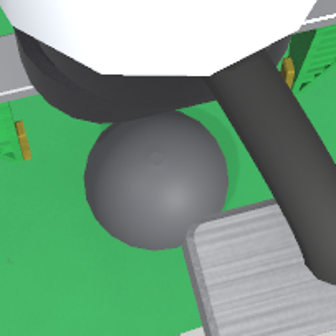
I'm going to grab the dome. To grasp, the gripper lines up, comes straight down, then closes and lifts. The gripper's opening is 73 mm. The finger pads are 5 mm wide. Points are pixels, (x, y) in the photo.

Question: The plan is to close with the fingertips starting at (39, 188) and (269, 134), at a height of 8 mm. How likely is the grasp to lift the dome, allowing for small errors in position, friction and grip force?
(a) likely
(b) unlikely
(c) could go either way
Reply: c
